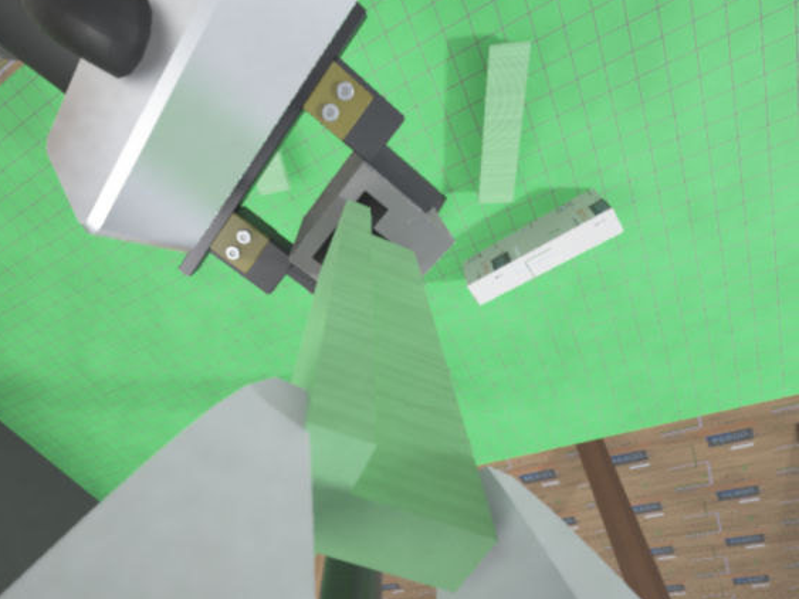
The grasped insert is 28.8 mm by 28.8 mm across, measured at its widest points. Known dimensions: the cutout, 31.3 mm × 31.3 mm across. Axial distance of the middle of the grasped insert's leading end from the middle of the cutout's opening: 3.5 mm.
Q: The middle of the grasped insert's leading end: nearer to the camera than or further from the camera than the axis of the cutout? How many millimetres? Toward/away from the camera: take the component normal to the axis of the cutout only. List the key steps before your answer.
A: Leading end at (370, 251), cutout at (370, 251)
Gap along the axis ≈ 3.5 mm
Pushed straight in, it lands at (370, 248)
Its miss has a component of 2.5 px nearer to the camera
Scale that way ≈ 2.62 px/mm
Offset = 2.5 / 2.62 = 1.0 mm
Answer: 1.0 mm nearer
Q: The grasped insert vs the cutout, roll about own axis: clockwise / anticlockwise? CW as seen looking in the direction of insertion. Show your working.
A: Across its leading end, its midline runs from (333, 237) to (407, 265)
Matched to the cutout, that would run from (339, 226) to (400, 275)
So it's rolled about 17° anticlockwise
Answer: anticlockwise
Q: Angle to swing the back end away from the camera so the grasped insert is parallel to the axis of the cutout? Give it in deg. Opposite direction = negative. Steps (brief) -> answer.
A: If it were straight, the grasped insert would be seen about 19° from end-on
It's seen about 18° from end-on
Its back end leans 19 - 18 = 1° nearer to the camera, so its leading end points further from the camera
Answer: 1
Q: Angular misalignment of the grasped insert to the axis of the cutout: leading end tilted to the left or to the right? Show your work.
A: Leading end at (370, 251)
50 mm back along its center line: (371, 310)
If it were straight, that would be at (377, 313)
The difference has a component of 5.5 px to the left
At about 3.8 px/mm, that's 5.5 / 3.8 = 1.4 mm
Its back end leans asin(1.4 / 50) = 2° that way, so its leading end points to the right
Answer: right
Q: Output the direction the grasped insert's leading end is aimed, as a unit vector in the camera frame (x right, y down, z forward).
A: [0.04, -0.46, 0.89]
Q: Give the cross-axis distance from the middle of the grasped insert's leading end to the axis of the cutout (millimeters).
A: 1.0
